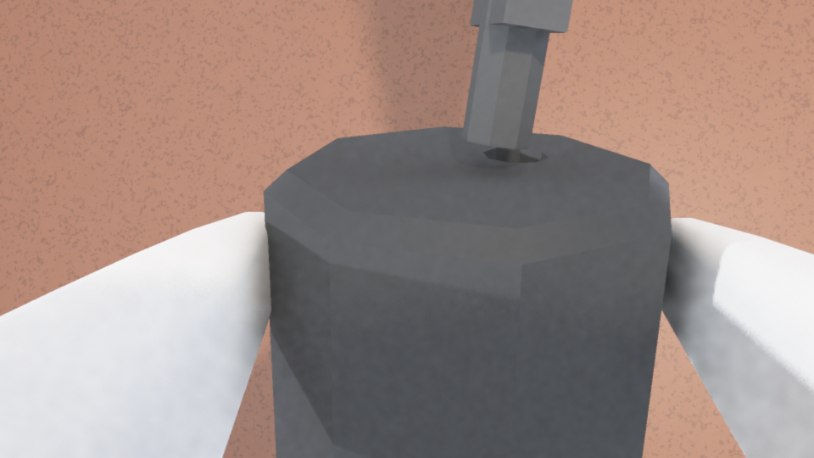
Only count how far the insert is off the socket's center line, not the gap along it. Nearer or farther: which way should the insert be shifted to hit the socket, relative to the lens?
Farther

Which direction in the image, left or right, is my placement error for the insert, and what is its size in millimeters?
Left, 2 mm

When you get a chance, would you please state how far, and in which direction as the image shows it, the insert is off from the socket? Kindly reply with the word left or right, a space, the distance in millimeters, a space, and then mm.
left 2 mm

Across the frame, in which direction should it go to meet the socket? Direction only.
right

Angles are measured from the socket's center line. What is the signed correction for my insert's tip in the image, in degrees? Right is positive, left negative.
6°

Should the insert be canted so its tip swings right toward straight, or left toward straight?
Right

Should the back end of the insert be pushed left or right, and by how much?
Left, 6°

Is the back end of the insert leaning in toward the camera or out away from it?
away

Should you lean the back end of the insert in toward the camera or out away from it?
toward
